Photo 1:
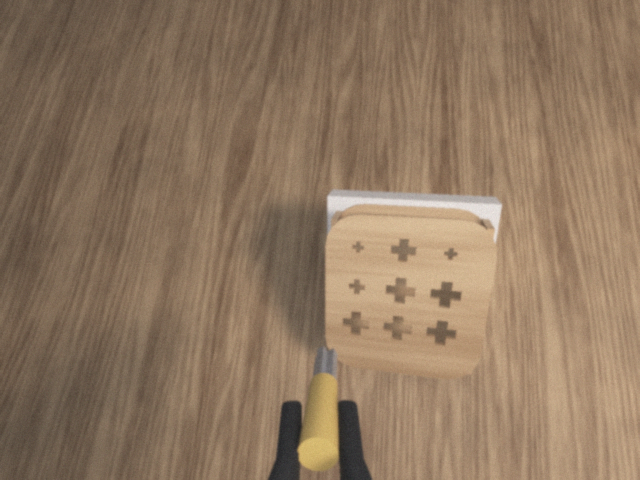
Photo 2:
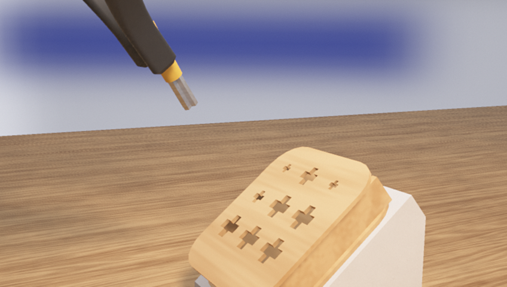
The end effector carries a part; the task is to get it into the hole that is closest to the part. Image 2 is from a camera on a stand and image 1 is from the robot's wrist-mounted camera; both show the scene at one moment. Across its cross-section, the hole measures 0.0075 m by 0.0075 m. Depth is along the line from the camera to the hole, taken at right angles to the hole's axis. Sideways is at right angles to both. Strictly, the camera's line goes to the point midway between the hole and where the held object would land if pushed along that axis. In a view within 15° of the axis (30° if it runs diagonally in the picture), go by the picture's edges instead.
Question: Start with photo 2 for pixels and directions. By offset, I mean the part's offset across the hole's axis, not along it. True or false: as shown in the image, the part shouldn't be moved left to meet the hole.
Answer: False
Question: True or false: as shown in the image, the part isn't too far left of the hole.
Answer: True
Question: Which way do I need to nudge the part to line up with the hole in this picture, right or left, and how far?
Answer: Left, 1.7 mm
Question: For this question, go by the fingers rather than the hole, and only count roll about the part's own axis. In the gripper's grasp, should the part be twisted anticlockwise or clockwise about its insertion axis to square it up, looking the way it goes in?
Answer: Clockwise
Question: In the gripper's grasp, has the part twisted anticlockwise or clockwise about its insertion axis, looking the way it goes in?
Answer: Anticlockwise
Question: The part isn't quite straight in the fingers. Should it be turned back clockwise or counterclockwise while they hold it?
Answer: It should be turned back clockwise, 31 degrees.
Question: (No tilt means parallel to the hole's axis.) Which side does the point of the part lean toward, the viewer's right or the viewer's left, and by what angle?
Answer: The viewer's left, 7°
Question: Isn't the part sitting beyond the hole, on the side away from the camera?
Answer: Yes
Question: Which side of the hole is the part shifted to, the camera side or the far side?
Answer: The far side, 3.8 mm.
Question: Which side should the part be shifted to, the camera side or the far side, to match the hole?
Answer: The camera side, 3.8 mm.
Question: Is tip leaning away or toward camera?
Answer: away
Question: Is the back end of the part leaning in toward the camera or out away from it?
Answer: toward
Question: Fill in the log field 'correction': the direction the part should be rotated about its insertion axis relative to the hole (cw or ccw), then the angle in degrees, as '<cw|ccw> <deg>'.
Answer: cw 32
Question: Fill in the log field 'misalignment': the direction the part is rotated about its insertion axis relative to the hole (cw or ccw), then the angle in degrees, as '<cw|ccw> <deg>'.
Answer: ccw 32
